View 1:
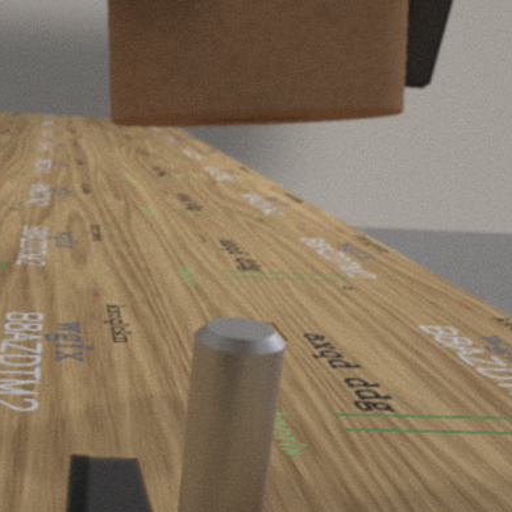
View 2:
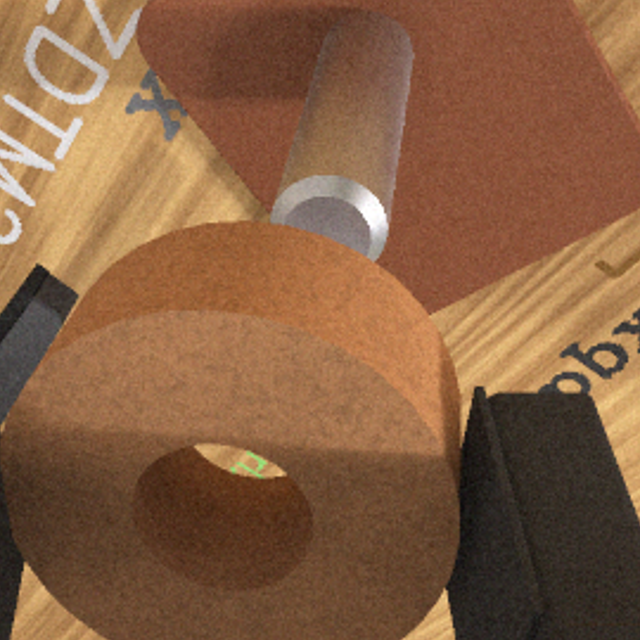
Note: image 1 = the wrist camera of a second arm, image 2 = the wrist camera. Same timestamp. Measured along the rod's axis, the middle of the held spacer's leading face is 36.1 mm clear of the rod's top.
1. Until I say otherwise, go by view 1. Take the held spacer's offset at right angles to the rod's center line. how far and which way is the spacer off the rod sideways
2 mm left
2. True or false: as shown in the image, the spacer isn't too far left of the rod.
False
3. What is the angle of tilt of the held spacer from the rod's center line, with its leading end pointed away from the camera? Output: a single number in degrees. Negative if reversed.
-6
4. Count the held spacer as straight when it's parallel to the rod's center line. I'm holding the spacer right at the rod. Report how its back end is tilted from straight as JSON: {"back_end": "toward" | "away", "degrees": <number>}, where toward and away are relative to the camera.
{"back_end": "away", "degrees": 6}
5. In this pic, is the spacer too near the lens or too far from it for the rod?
Too near
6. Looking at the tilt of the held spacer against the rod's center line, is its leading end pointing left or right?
Right
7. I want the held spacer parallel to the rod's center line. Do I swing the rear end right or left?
Right
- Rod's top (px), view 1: [240, 327]
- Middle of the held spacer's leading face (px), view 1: [252, 119]
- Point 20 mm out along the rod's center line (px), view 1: [253, 216]
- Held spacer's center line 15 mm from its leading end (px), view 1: [253, 21]
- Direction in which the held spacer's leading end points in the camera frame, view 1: [0.03, 0.98, 0.19]
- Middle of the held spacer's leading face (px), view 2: [254, 412]
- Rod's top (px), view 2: [326, 237]
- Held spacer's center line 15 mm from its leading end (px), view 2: [230, 492]
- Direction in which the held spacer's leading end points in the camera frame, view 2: [0.18, -0.59, 0.79]
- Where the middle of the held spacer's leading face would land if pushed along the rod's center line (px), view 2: [298, 240]
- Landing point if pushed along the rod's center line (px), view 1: [229, 332]
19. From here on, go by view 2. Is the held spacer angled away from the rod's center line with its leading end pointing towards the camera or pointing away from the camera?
Away
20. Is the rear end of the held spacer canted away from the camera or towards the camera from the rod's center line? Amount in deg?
Towards, 8°
